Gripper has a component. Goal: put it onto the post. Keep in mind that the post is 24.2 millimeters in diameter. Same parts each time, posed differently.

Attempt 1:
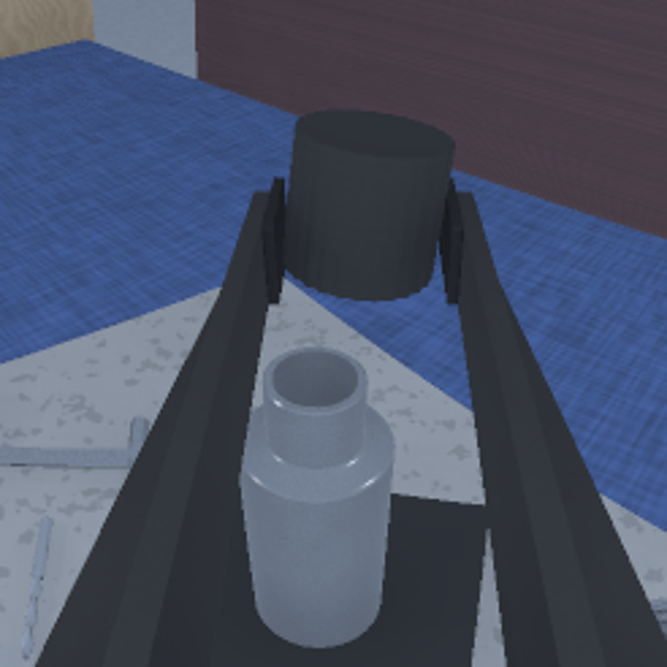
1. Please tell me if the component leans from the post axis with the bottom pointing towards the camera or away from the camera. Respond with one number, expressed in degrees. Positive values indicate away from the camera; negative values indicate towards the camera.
-6
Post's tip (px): (315, 378)

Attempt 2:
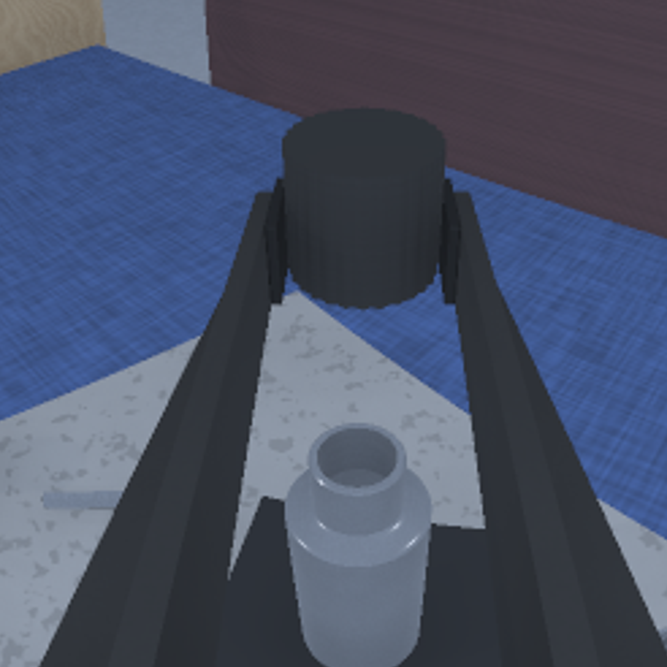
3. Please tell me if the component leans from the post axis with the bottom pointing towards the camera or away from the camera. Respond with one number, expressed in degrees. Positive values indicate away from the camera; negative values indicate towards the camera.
0
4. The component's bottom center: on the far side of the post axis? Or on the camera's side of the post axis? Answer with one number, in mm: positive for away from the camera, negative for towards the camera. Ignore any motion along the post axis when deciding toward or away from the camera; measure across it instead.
+6.2
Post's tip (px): (357, 456)

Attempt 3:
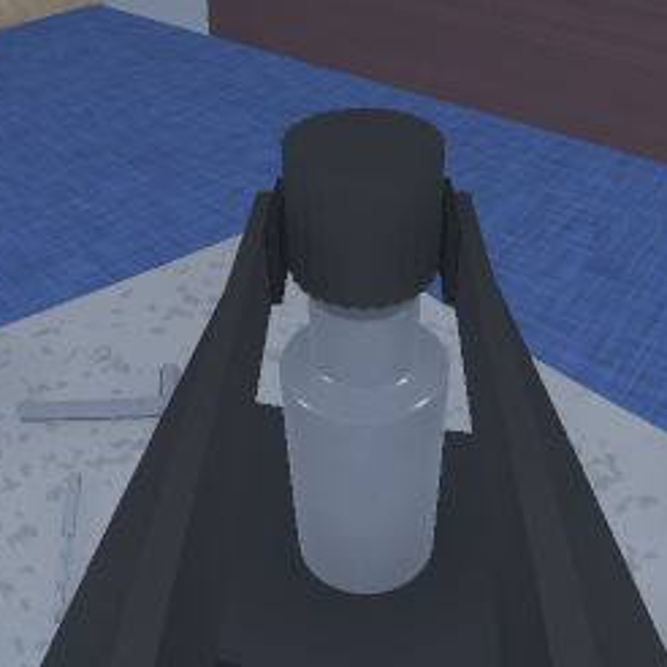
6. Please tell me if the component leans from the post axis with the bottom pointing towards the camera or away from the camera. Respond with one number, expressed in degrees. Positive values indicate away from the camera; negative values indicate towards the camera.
0
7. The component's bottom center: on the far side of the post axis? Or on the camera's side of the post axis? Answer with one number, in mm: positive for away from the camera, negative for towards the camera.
0.0
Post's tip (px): (363, 286)

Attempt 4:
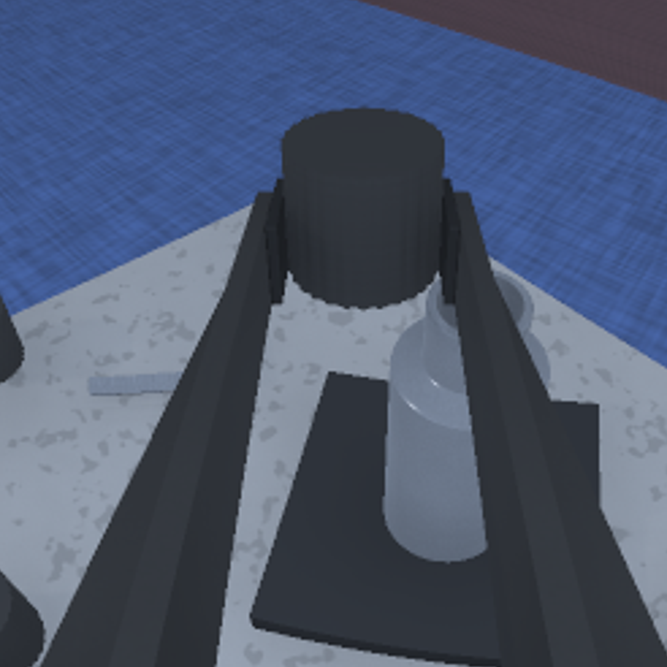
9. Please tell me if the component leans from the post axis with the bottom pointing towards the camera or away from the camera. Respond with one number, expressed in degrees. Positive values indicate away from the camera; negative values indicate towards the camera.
-8
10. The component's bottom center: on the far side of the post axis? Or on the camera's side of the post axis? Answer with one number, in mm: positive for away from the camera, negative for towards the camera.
-3.4
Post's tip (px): (480, 303)

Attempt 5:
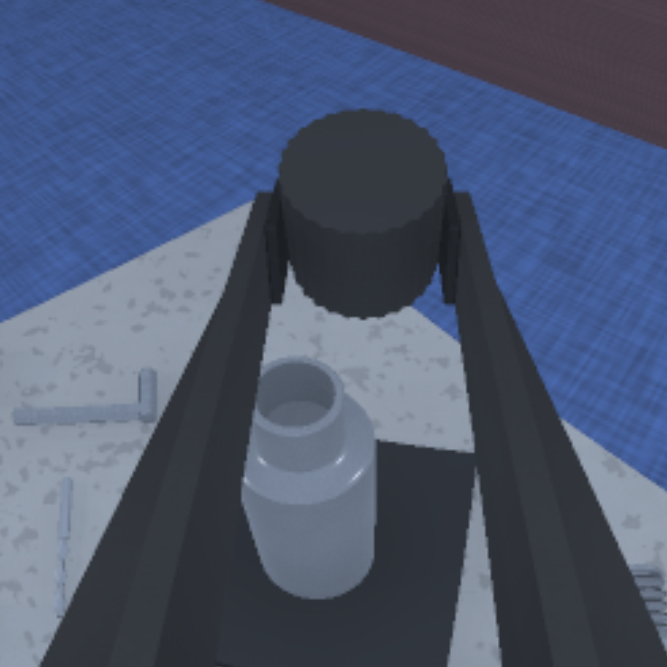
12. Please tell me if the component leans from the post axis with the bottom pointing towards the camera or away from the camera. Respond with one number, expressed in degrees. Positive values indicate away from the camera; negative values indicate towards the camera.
+11
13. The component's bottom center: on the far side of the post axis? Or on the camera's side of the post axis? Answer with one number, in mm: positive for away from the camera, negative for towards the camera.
+7.6
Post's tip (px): (294, 393)

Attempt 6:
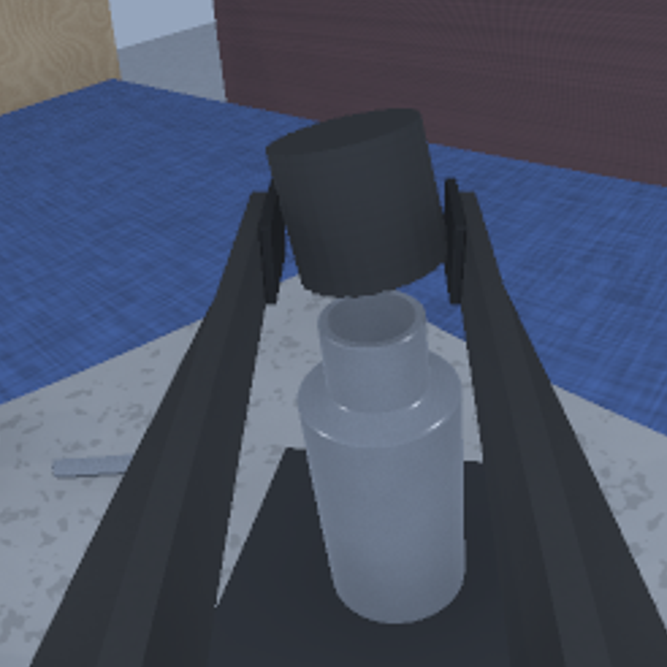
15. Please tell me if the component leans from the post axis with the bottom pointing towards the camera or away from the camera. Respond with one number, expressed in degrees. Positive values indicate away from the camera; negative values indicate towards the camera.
-9
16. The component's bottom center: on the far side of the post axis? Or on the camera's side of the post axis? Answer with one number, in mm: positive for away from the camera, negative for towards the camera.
-5.2
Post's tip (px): (371, 316)

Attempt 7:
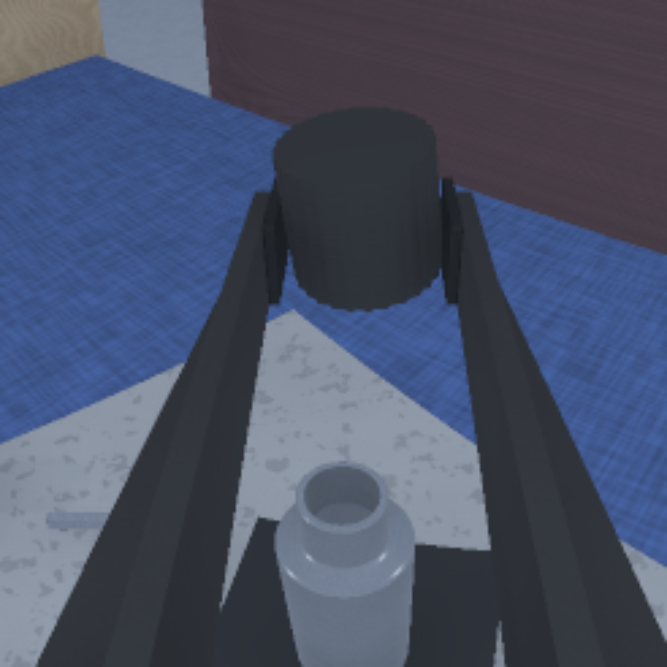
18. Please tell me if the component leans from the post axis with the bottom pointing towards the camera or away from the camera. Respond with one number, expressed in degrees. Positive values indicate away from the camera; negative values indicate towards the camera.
+2
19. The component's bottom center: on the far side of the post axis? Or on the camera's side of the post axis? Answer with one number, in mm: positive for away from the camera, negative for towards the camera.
+8.0
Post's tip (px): (341, 495)

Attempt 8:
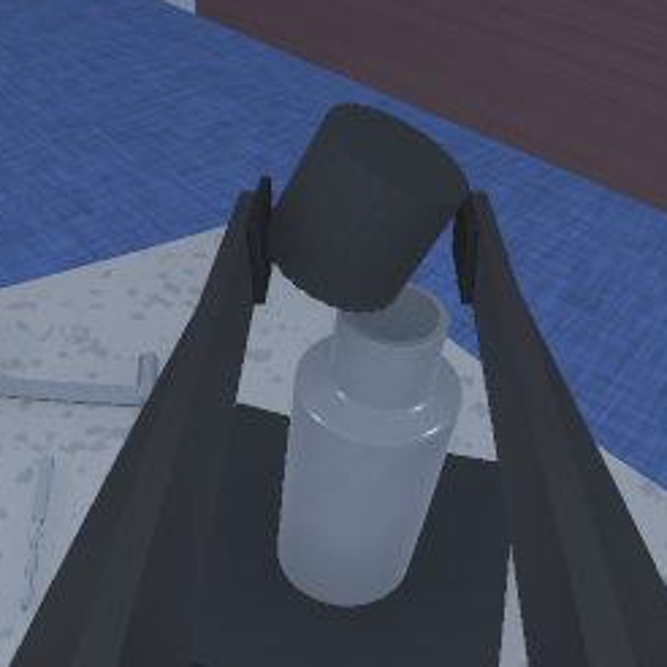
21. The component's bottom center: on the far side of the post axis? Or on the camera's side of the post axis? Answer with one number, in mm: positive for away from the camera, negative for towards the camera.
+1.4
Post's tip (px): (394, 310)
